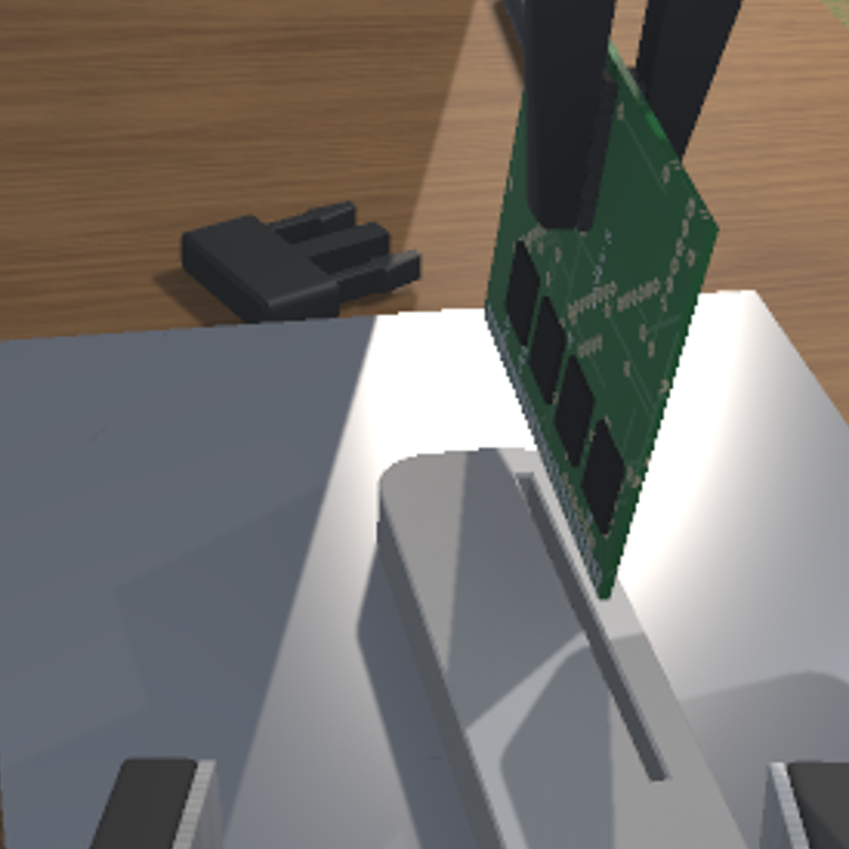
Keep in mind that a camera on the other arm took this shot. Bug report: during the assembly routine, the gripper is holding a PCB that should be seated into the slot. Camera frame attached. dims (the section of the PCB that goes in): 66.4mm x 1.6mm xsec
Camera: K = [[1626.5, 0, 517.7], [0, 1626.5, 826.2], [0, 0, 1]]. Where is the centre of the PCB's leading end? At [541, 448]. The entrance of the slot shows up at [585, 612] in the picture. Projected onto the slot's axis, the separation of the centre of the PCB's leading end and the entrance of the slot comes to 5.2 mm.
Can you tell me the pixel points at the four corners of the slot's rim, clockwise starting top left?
[517, 477], [531, 475], [666, 773], [649, 776]
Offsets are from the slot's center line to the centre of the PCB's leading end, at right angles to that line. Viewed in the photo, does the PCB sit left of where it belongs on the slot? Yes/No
Yes
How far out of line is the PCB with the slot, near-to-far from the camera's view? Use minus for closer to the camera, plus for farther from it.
+31.3 mm
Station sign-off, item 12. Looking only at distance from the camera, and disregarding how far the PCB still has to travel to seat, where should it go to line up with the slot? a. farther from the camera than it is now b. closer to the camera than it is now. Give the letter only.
b
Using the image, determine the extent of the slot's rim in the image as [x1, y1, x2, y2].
[517, 475, 666, 776]
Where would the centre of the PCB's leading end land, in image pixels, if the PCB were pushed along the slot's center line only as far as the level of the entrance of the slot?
[538, 476]
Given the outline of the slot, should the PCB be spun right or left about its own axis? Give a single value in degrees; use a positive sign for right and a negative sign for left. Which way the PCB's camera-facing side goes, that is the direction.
-1
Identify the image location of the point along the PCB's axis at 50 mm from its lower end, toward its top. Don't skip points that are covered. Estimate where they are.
[610, 142]
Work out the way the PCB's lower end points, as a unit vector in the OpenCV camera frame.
[-0.17, 0.61, 0.77]
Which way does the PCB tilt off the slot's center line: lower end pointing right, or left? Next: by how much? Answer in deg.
Left, 6 deg
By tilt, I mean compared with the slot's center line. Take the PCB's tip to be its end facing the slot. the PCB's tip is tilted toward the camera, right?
no
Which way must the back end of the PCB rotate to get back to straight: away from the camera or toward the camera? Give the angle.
Away from the camera, 4°
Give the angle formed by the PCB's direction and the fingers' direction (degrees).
6 deg
